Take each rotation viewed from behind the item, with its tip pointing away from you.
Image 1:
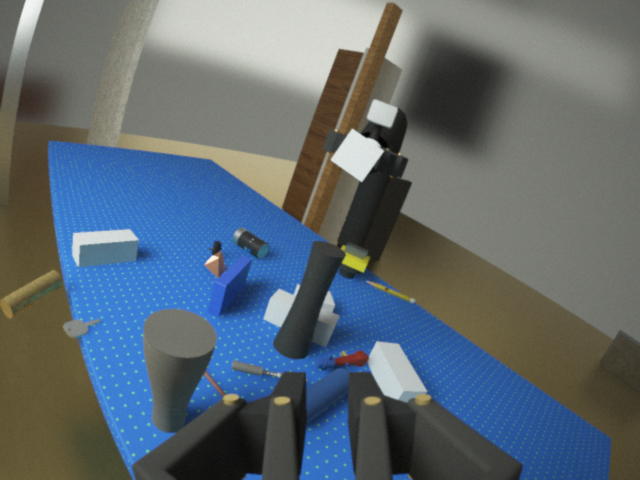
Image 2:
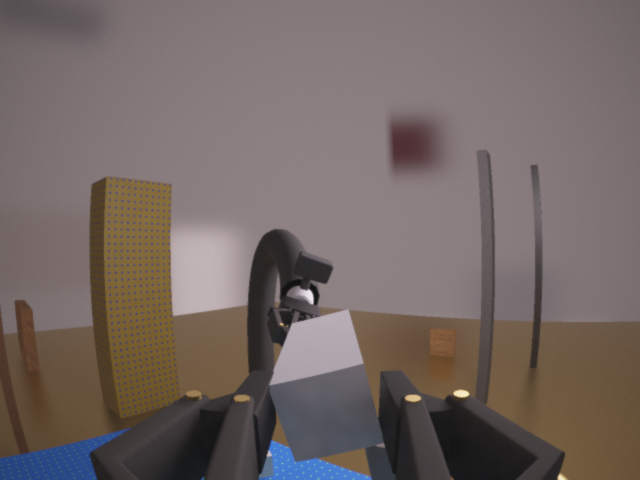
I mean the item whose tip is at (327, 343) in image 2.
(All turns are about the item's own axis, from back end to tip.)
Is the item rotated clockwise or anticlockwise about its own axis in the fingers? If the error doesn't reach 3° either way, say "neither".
anticlockwise

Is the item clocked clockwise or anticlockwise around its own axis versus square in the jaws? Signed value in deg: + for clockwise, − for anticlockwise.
-15

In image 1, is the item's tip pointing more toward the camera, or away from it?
toward

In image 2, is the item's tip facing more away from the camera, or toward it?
away
